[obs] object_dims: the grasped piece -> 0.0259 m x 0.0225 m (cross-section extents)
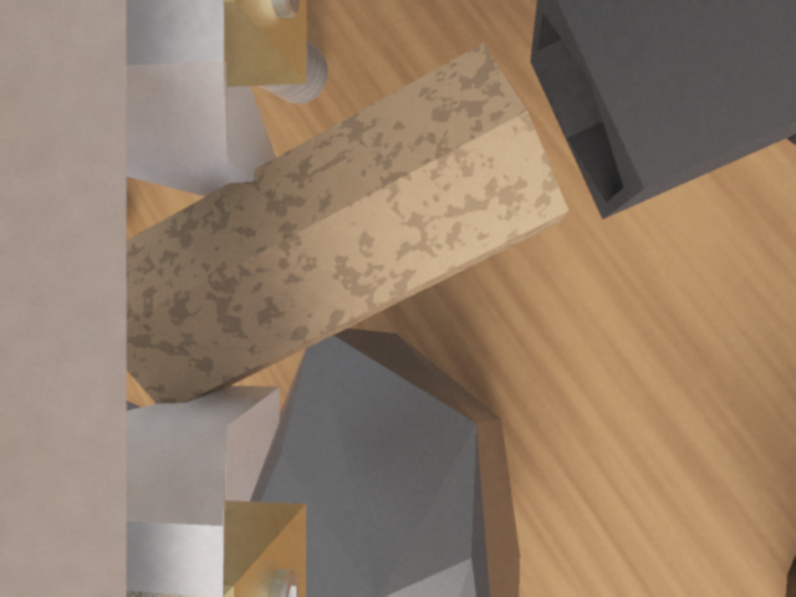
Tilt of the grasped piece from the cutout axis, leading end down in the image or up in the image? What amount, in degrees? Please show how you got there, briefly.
Leading end at (524, 138)
50 mm back along its center line: (196, 310)
If it were straight, that would be at (189, 296)
The difference has a component of 15.3 px down in the image
At about 7.24 px/mm, that's 15.3 / 7.24 = 2.1 mm
Its tail end leans asin(2.1 / 50) = 2° that way, so its leading end points up in the image
Answer: Up, 2°
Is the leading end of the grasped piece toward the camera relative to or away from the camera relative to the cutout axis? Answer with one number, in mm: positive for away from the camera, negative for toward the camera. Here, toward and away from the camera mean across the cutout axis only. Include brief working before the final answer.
Leading end at (524, 138), cutout at (576, 113)
Gap along the axis ≈ 7.2 mm
Pushed straight in, it lands at (576, 113)
Its miss has a component of 0.0 px toward the camera
Scale that way ≈ 1.63 px/mm
Offset = 0.0 / 1.63 = 0.0 mm
Answer: 0.0
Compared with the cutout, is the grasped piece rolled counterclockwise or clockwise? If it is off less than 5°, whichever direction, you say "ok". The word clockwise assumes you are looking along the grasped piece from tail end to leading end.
ok
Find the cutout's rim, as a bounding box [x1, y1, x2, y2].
[537, 16, 621, 201]
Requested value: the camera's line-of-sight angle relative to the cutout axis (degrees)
79°
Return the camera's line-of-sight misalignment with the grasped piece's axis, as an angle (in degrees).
83°
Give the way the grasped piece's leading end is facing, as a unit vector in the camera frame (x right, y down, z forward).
[0.89, -0.44, -0.15]
